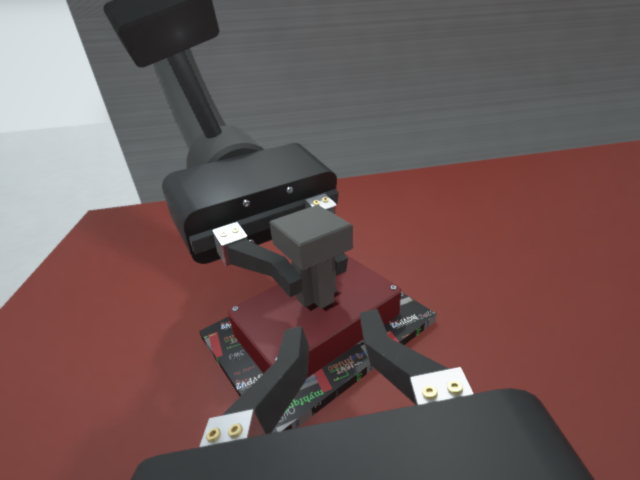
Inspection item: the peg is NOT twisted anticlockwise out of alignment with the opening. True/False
True
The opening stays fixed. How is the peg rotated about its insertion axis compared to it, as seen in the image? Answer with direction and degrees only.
clockwise 4.0 degrees
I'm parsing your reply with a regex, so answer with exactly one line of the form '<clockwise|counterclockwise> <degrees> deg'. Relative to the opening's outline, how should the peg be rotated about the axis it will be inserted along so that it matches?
counterclockwise 4.0 deg
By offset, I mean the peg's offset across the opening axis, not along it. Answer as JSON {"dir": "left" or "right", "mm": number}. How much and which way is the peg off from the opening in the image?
{"dir": "left", "mm": 2.7}
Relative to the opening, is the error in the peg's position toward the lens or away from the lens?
Toward the lens
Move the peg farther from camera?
Yes
